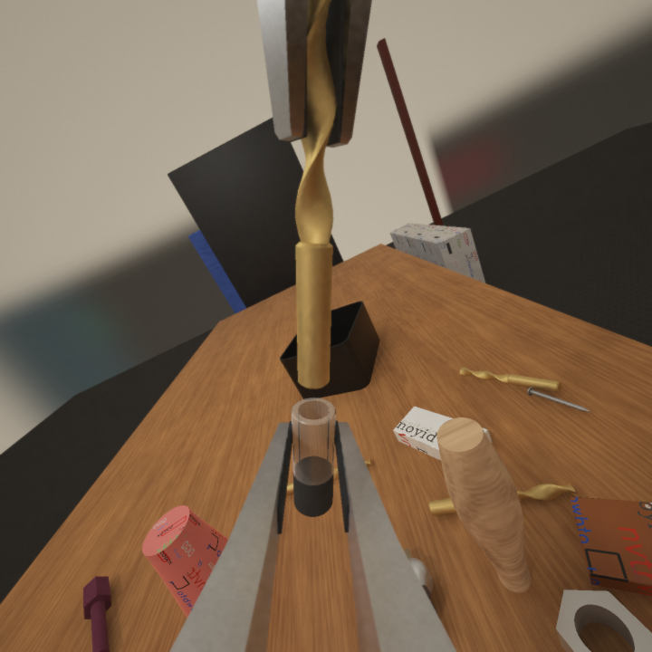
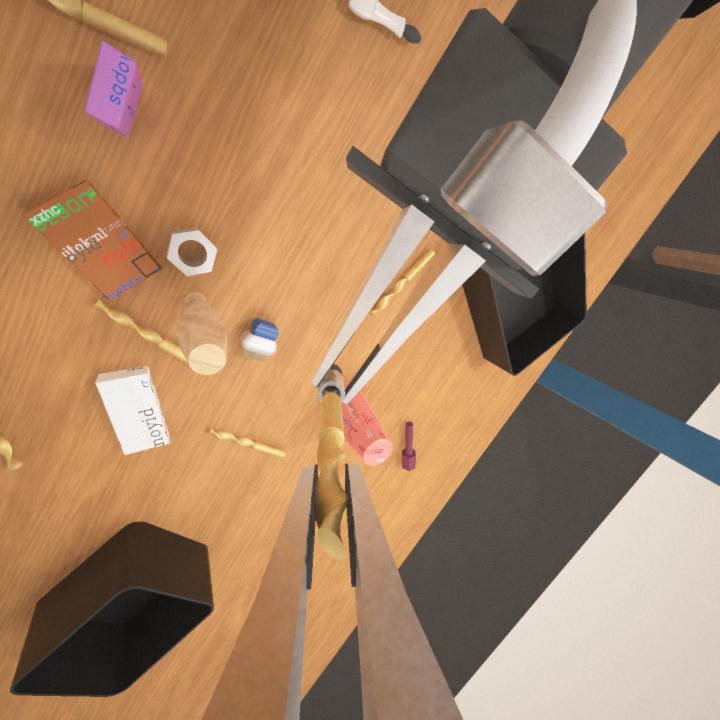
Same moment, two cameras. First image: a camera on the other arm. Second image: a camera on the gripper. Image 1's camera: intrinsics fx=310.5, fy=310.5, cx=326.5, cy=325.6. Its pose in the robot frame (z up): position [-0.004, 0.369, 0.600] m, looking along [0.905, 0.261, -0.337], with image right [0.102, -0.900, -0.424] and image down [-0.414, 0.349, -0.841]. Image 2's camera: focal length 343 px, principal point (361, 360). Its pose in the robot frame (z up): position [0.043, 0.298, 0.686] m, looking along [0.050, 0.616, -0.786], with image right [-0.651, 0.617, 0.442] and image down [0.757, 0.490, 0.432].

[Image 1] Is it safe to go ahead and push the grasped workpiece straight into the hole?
Yes. It's lined up and straight, so slide it straight in.
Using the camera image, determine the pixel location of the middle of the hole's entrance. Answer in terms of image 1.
(313, 409)
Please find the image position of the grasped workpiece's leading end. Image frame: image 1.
(313, 382)
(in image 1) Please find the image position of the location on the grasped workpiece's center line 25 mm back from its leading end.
(313, 306)
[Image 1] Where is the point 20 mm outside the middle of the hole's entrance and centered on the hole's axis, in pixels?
(314, 354)
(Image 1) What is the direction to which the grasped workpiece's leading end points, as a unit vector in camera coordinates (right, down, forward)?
[-0.02, 0.93, 0.36]
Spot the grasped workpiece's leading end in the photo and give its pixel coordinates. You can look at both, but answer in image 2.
(331, 401)
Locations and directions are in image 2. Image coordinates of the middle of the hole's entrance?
(331, 394)
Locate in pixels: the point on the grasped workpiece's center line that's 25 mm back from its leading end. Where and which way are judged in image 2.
(331, 421)
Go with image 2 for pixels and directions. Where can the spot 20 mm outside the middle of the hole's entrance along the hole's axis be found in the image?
(331, 408)
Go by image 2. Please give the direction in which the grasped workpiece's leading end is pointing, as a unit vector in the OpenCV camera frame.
[-0.08, -0.22, 0.97]
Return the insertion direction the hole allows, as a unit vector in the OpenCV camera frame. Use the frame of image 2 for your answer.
[-0.08, -0.23, 0.97]
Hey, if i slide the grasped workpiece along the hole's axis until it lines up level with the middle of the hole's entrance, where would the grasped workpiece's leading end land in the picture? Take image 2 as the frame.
(331, 394)
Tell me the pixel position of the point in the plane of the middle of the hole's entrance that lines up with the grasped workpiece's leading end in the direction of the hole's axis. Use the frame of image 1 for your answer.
(313, 409)
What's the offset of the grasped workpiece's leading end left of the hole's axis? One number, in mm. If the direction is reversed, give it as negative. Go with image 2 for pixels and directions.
0
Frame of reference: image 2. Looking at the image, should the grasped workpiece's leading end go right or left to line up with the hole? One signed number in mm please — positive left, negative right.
0
